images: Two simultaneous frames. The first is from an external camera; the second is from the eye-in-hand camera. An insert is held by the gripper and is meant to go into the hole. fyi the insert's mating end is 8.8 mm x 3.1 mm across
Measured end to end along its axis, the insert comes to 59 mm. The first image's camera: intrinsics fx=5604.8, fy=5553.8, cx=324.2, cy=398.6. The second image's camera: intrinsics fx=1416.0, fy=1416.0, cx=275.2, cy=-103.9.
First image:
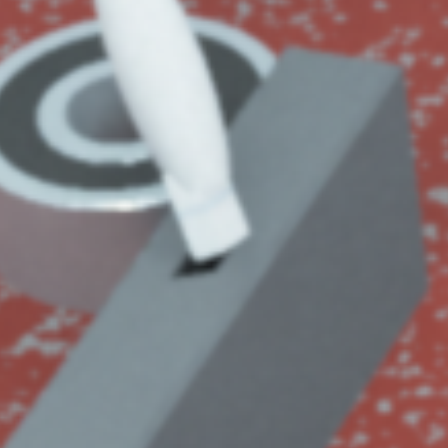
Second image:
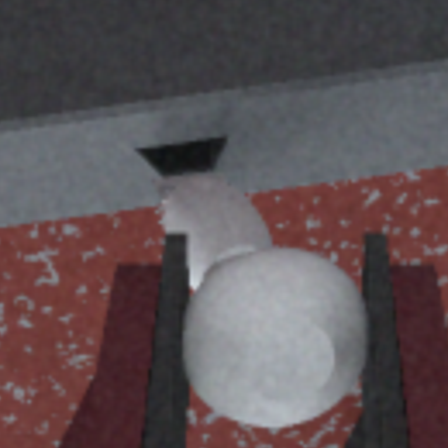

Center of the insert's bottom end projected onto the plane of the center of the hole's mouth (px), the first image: (228, 257)
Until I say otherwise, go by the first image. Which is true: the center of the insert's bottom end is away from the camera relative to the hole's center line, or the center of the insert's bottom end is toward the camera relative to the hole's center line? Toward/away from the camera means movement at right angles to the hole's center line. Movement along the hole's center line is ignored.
Toward
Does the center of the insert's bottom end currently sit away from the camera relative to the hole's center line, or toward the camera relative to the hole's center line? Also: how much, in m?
0.0015 m toward
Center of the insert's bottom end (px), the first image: (226, 243)
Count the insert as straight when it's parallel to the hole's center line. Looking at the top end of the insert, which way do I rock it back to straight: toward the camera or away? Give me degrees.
Toward the camera, 22.6°
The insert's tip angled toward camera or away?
toward
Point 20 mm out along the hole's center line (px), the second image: (181, 268)
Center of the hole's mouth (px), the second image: (184, 158)
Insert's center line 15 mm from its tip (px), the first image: (182, 128)
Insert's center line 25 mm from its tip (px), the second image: (221, 244)
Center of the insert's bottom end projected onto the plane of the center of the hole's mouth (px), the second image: (187, 176)
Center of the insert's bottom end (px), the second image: (186, 187)
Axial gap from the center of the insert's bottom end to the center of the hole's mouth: 0.0021 m
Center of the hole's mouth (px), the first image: (208, 253)
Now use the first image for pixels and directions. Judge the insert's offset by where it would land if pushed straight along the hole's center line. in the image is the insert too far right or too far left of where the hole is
too far right
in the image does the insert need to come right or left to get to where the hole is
left
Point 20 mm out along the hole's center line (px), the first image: (188, 118)
